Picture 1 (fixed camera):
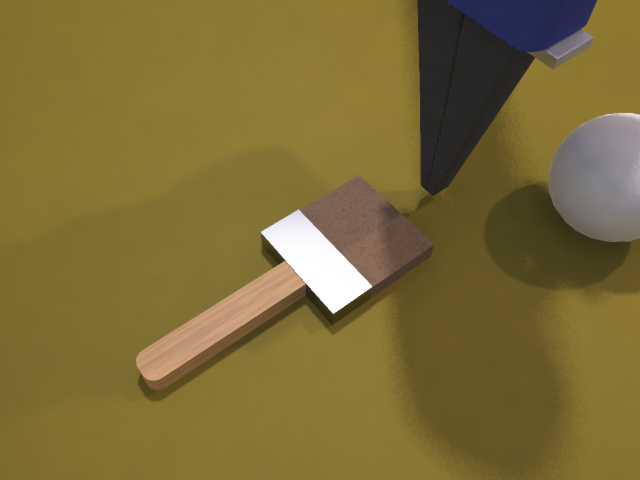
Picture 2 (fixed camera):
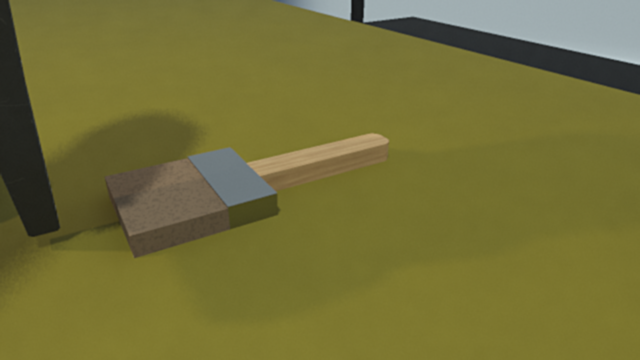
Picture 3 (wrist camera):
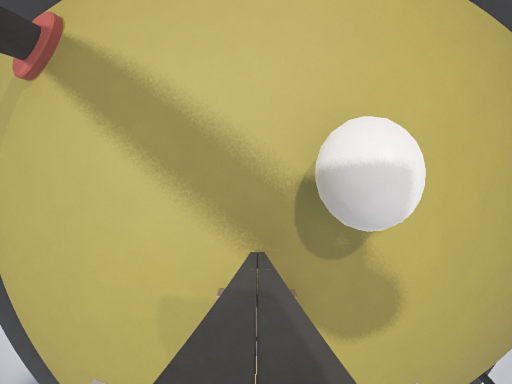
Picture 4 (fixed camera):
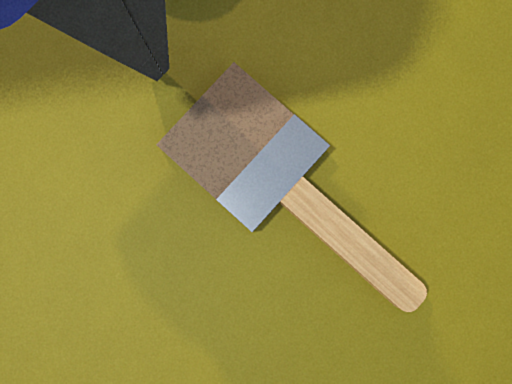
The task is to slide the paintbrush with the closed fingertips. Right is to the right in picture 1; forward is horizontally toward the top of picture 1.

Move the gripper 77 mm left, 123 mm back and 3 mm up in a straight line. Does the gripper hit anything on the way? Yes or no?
Yes
